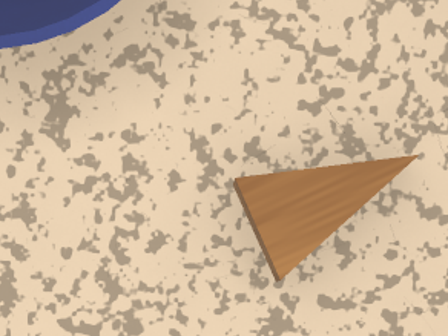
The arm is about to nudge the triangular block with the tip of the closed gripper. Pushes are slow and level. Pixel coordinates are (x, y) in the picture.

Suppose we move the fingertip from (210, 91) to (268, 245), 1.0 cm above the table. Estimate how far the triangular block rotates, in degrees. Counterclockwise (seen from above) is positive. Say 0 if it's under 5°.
64

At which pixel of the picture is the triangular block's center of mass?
(308, 207)

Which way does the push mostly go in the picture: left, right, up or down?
down
